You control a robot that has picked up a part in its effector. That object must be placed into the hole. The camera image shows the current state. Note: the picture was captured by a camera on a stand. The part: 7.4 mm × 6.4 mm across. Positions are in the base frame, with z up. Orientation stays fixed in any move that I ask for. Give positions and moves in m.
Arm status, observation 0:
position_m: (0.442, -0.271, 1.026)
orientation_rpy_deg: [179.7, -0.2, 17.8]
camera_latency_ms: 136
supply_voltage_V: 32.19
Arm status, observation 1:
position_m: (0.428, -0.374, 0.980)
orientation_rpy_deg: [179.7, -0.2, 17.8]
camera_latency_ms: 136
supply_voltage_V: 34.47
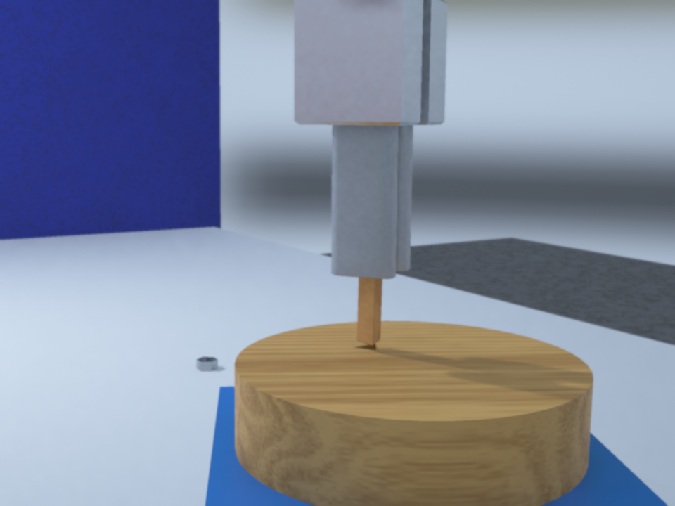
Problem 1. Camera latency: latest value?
136 ms
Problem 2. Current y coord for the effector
-0.374 m
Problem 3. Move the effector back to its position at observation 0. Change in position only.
(0.014, 0.103, 0.046)
